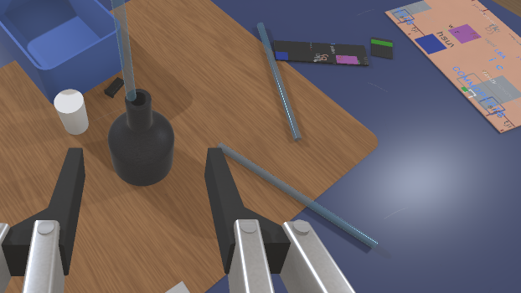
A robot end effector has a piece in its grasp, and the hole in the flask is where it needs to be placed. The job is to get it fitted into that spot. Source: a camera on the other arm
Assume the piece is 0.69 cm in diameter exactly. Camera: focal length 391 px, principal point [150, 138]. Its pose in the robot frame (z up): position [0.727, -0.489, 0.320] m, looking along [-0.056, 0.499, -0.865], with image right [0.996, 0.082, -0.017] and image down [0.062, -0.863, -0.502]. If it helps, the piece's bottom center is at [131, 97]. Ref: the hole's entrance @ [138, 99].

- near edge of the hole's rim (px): [138, 105]
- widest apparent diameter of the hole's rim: 17 px
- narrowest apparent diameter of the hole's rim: 14 px
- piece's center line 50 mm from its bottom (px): [124, 45]
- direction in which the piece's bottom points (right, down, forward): [0.04, 0.53, 0.85]
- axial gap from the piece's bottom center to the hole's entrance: 5 mm
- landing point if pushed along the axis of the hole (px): [131, 101]
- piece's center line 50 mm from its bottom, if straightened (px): [126, 47]

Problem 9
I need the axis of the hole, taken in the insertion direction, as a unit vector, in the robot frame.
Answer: [0.00, 0.00, -1.00]

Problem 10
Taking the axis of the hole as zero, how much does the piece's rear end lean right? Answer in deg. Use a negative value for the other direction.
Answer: -1

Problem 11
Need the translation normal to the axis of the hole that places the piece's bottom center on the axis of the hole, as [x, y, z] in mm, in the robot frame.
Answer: [4.3, 2.1, 0.0]

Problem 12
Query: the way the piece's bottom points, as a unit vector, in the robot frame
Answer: [0.03, -0.03, -1.00]

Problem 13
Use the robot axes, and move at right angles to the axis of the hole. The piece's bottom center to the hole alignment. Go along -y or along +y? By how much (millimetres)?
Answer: +y, 2 mm

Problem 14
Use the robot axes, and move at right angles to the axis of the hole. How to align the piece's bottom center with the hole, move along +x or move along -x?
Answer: +x

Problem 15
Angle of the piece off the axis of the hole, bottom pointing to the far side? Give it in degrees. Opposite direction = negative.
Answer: -2

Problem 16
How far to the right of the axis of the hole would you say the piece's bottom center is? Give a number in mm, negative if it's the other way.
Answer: -5

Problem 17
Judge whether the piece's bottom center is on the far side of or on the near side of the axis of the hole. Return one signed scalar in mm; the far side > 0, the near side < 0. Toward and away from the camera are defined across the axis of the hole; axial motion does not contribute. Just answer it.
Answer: -1
